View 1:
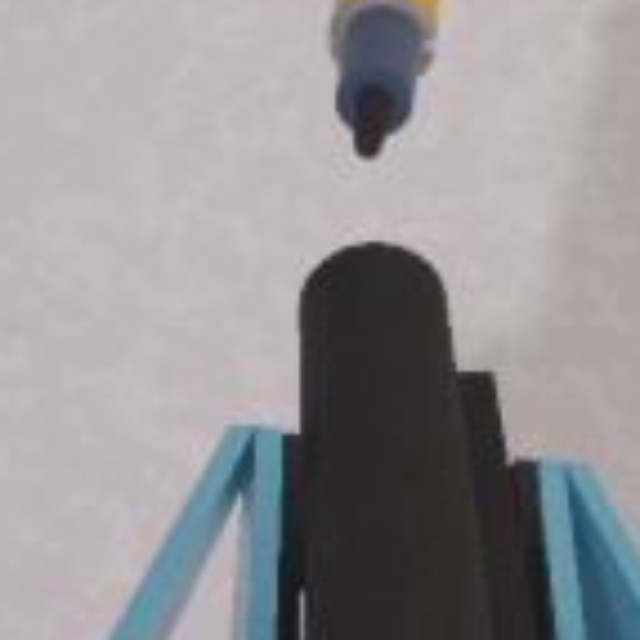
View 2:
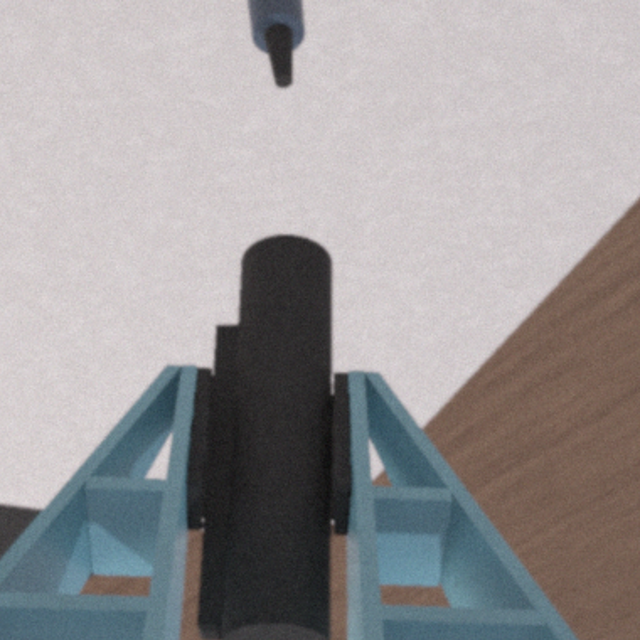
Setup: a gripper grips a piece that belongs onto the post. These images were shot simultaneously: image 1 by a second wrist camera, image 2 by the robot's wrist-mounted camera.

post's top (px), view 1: x=367, y=148
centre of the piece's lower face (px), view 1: x=372, y=303
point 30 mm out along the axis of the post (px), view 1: x=340, y=349
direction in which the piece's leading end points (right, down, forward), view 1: [-0.05, -0.42, 0.90]
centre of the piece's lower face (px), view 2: x=286, y=262
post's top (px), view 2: x=283, y=81
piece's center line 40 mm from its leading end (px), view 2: x=277, y=578
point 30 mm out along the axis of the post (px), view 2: x=305, y=271
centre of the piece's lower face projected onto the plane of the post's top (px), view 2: x=269, y=95
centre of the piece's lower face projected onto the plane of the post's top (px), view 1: x=392, y=129
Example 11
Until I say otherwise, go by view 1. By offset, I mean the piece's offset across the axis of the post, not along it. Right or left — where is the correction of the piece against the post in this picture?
Left
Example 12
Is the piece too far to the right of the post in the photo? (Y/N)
Y
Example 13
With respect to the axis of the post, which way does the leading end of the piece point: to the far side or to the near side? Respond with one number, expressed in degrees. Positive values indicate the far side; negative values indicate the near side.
0
